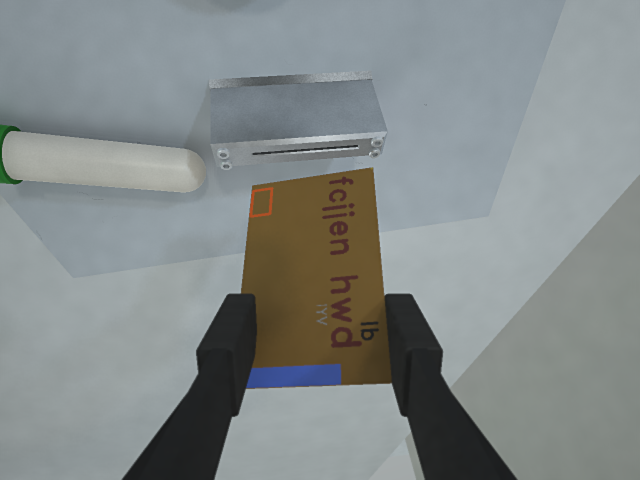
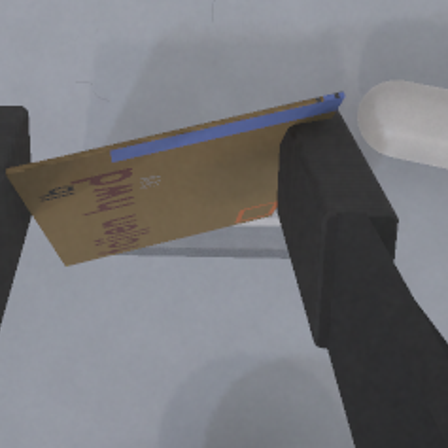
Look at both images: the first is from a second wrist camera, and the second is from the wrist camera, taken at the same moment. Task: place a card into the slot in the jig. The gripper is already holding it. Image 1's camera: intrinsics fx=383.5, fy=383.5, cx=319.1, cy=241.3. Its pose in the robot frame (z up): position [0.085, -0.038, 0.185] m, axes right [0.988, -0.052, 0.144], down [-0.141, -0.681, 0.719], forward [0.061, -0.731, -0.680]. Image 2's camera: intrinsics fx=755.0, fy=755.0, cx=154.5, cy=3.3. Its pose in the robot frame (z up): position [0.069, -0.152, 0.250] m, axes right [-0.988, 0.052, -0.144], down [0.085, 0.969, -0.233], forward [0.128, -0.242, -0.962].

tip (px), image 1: (310, 176)
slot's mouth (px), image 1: (306, 150)
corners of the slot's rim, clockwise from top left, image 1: (253, 153), (357, 145), (356, 148), (254, 156)
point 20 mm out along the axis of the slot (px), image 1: (311, 181)
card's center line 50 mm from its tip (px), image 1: (309, 283)
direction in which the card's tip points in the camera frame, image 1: [0.00, -0.87, 0.49]
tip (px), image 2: (169, 239)
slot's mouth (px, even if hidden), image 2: (177, 197)
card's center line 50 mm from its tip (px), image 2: (174, 190)
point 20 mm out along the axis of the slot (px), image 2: (169, 181)
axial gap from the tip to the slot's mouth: 31.8 mm
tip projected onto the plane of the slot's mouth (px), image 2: (183, 258)
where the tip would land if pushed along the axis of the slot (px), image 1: (302, 124)
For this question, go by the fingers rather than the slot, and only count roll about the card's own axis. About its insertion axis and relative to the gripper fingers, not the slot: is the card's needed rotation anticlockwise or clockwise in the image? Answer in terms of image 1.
clockwise
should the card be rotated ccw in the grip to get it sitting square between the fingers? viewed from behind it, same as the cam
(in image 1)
no
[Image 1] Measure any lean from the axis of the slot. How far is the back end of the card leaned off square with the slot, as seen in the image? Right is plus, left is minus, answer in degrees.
-8°
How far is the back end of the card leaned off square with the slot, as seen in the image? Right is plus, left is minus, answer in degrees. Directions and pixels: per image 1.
-8°
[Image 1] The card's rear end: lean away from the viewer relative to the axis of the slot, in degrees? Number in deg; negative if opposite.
0
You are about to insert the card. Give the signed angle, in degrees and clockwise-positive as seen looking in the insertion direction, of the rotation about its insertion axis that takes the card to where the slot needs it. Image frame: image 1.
+16°
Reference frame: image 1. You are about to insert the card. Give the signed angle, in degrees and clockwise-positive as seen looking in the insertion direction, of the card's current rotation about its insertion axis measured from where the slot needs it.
-16°
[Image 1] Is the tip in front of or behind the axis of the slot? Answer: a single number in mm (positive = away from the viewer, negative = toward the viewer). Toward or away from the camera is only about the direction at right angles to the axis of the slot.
-17.9
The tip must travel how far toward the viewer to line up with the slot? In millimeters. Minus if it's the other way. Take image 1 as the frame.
-17.9
